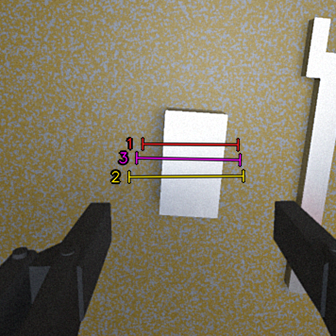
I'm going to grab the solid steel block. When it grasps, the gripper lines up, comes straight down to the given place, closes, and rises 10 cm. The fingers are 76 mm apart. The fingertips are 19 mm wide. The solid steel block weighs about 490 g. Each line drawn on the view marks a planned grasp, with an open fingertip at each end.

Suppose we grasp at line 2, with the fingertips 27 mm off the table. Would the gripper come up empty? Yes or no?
Yes
